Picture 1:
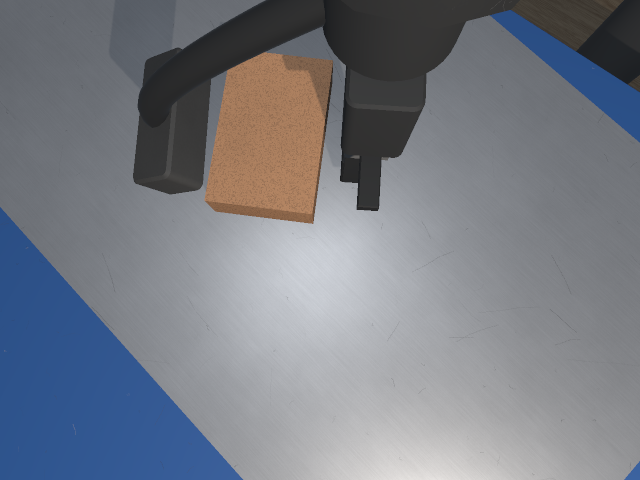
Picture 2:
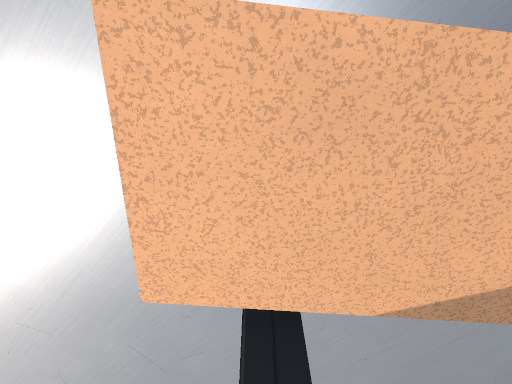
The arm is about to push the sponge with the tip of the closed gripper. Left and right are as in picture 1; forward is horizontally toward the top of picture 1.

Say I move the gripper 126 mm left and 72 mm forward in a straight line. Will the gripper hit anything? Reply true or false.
true
